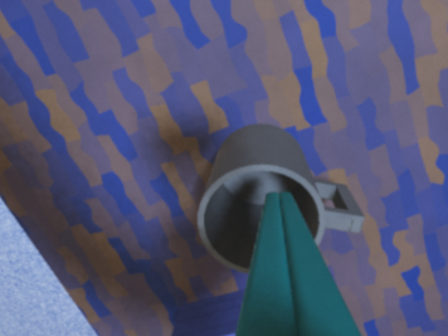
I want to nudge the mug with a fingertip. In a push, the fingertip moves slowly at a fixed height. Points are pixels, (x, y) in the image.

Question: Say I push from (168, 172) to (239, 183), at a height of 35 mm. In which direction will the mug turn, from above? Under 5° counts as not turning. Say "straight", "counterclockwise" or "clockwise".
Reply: straight
